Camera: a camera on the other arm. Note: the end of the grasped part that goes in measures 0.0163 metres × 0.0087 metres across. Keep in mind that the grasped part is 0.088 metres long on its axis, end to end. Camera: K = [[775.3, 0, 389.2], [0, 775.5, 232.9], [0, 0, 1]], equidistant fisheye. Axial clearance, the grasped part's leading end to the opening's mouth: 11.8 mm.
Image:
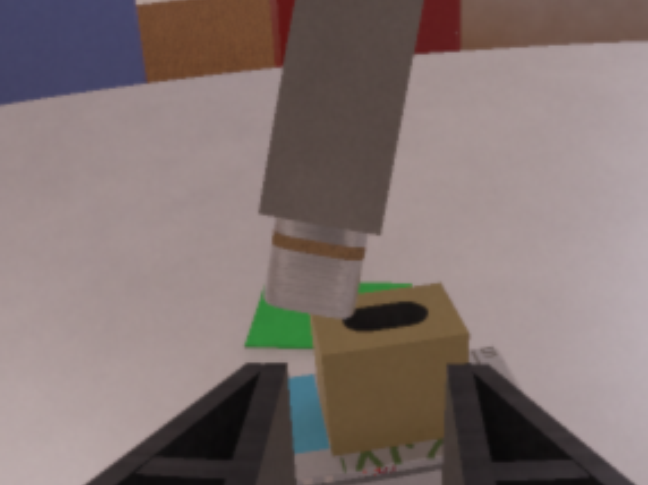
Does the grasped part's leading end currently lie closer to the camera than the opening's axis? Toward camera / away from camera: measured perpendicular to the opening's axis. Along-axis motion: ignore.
Yes
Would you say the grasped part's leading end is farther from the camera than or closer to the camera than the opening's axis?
Closer
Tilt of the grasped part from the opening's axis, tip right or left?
Left
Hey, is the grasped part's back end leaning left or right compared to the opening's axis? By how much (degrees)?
Right, 14°
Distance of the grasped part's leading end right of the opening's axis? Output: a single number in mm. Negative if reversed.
-14
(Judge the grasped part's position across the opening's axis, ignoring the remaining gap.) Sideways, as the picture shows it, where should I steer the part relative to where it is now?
Further right
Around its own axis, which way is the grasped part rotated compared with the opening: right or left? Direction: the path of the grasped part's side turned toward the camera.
Left
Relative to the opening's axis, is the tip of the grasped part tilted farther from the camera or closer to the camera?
Closer
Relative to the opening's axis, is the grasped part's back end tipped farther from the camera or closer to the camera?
Farther
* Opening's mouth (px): [385, 316]
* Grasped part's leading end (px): [308, 307]
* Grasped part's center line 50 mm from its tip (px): [357, 23]
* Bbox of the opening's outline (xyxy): [342, 301, 428, 332]
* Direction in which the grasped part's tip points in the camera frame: [-0.18, 0.98, 0.13]
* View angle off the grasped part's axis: 76°
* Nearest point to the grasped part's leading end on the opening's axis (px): [382, 263]
